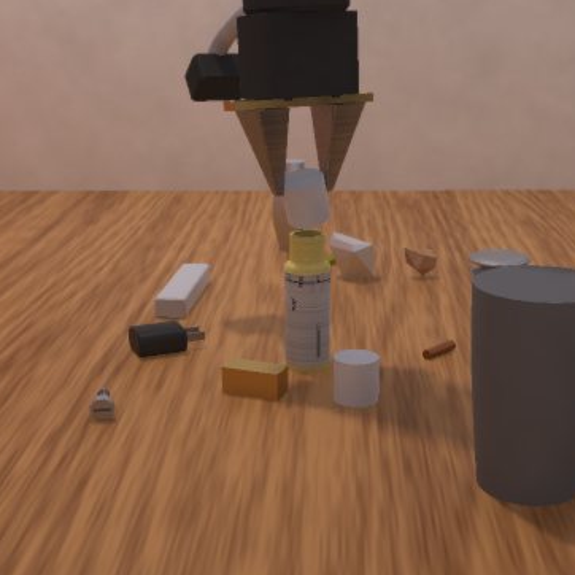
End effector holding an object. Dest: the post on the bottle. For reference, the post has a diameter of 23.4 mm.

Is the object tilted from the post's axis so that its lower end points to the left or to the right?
right
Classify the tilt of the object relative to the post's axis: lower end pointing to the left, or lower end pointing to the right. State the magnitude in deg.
right, 10 deg
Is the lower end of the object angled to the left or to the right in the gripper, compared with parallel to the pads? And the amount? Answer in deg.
right, 17 deg
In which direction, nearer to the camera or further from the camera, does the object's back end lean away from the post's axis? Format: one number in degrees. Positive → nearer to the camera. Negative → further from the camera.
+17
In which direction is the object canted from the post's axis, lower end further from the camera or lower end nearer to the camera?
further
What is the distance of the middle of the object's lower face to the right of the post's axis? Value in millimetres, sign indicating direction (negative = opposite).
+1.3
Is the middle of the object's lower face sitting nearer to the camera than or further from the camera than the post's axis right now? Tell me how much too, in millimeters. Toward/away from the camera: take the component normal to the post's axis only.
Unclear from this view: probably between 19.0 mm nearer and 0.0 mm. A closer look or another angle would help.
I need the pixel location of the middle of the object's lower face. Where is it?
(309, 217)
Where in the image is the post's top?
(307, 233)
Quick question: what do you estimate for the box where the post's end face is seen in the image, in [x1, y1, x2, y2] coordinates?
[290, 229, 324, 237]
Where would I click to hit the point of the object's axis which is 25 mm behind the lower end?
(302, 184)
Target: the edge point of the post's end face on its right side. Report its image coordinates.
(324, 233)
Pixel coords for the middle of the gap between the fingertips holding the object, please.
(303, 193)
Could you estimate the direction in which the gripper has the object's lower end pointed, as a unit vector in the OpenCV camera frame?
[0.20, 0.79, 0.58]
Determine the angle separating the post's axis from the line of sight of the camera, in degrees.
77 deg
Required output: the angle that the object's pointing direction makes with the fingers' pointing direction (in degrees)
23 deg
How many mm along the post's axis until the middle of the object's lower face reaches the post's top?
11.4 mm
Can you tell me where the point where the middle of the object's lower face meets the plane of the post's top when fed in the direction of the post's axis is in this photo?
(309, 234)
